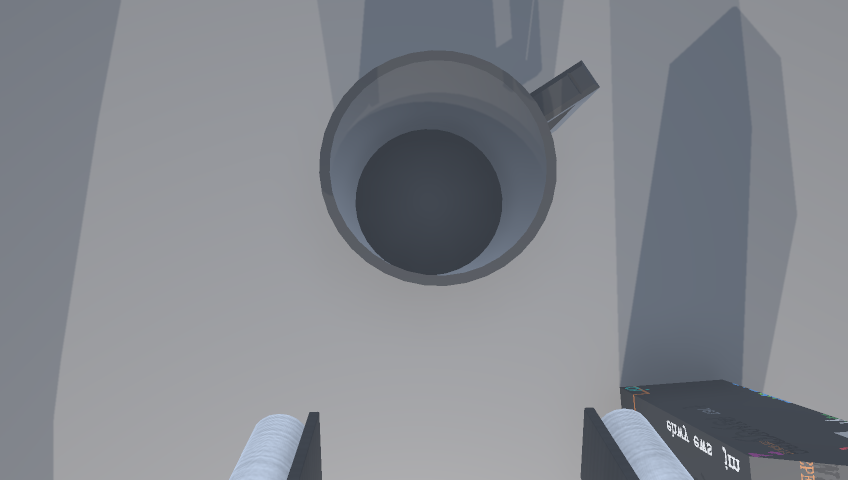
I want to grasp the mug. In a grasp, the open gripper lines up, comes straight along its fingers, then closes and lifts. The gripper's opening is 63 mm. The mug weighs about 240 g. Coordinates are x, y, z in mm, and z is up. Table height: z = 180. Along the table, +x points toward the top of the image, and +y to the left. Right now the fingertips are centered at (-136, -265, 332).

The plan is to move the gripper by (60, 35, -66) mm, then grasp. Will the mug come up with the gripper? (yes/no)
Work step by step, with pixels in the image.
Open fingertips: (252, 221) and (430, 219)
Their height above the table: 86 mm
Way in: clear.
The fingers overlap it by 17 mm from their tips.
Width at the pads: 15 mm
Once gripped, the pads press on it about 10° from head-on.
Weight: about 240 g
Center of mass: (444, 182)
The pads can hold that.
Answer: yes

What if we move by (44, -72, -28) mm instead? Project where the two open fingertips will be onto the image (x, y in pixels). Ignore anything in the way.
(581, 264) and (792, 263)
